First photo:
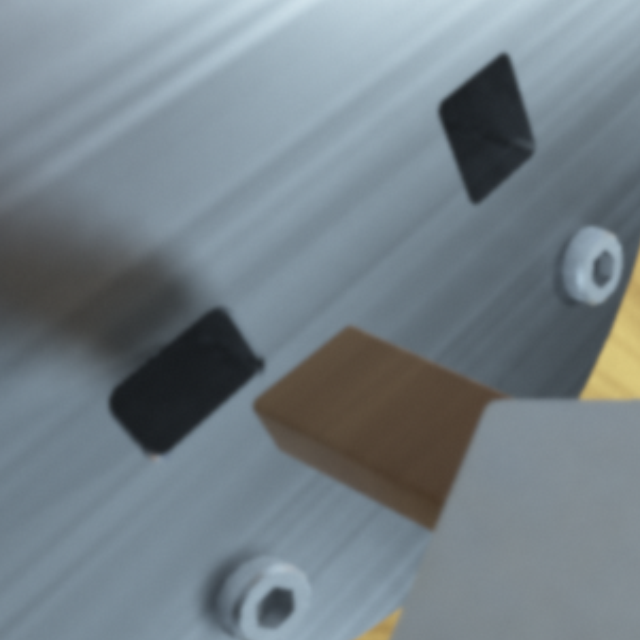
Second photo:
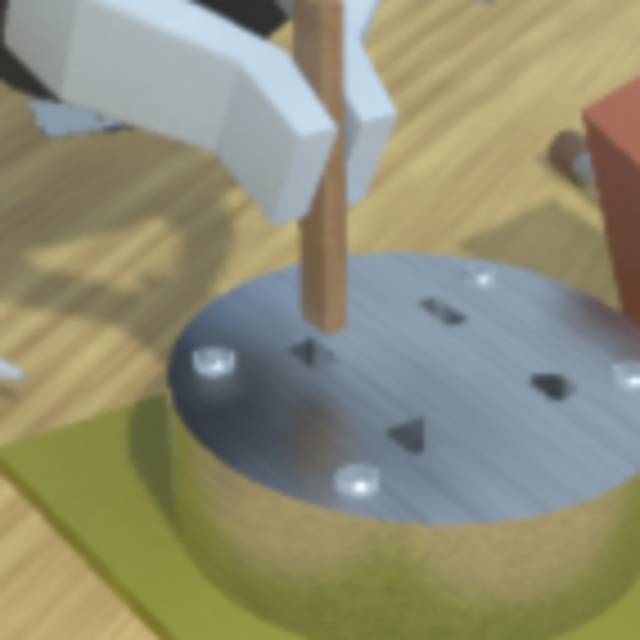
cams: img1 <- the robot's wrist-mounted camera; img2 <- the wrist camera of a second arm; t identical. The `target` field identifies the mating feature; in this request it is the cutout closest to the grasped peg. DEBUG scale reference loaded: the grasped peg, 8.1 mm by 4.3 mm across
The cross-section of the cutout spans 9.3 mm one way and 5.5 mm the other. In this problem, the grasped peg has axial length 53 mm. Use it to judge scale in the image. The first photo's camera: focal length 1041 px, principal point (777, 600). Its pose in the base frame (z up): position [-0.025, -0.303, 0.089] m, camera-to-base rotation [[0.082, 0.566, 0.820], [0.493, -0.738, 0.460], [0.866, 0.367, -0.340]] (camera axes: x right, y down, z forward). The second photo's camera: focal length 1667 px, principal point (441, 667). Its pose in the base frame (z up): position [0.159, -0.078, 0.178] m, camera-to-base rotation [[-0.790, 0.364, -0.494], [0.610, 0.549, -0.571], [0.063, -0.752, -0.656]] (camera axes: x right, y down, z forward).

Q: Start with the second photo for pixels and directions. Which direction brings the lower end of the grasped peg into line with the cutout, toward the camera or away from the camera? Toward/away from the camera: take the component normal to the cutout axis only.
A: away
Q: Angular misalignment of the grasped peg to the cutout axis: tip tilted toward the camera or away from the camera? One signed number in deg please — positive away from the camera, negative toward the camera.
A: -2
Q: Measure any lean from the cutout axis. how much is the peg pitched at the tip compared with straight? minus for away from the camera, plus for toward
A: +2°
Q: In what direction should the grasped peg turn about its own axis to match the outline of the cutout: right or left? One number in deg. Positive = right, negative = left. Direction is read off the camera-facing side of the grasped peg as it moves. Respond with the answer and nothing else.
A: 1
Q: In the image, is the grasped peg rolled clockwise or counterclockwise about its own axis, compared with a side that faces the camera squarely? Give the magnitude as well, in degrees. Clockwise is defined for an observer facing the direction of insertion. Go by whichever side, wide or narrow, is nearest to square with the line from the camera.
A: Can't tell exactly from this view: somewhere between 26 degrees counterclockwise and 68 degrees counterclockwise. I'd look again from closer, or from another side.
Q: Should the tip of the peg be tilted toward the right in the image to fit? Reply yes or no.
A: no
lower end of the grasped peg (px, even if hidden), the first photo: (313, 386)
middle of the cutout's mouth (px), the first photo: (191, 384)
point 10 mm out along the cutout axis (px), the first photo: (307, 434)
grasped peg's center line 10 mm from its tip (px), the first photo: (431, 444)
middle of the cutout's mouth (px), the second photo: (313, 353)
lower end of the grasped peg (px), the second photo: (324, 324)
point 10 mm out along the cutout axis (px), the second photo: (313, 300)
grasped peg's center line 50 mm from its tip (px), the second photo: (318, 15)
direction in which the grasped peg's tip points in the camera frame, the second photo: [-0.03, 0.78, 0.63]
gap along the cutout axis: 7.2 mm
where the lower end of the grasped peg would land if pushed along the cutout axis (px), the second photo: (323, 362)
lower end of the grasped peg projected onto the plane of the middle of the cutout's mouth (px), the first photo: (232, 352)
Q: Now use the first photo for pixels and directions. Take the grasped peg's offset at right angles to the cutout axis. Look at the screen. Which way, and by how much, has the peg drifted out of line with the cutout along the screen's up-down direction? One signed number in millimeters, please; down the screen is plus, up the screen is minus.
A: -2.8 mm
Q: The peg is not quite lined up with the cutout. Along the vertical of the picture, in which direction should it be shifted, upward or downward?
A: Downward
